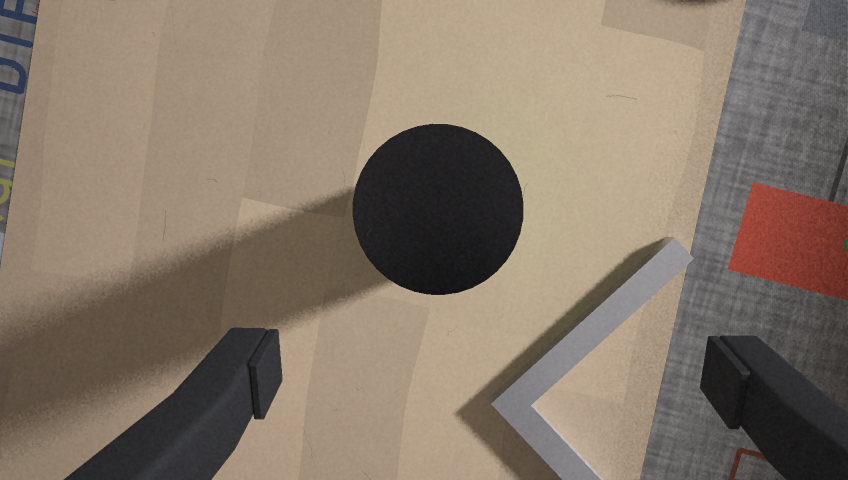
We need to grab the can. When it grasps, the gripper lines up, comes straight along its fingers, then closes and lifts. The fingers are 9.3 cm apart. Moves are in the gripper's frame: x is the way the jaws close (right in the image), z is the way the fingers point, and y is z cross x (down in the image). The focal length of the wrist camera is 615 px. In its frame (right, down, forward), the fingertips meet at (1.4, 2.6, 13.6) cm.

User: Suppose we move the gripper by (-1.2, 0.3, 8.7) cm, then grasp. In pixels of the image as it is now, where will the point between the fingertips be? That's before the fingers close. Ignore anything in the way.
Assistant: (438, 244)

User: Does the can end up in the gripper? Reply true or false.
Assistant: true

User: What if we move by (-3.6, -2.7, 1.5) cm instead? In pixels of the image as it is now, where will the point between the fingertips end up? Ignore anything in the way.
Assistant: (335, 221)

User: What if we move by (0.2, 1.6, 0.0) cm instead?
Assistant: (494, 420)
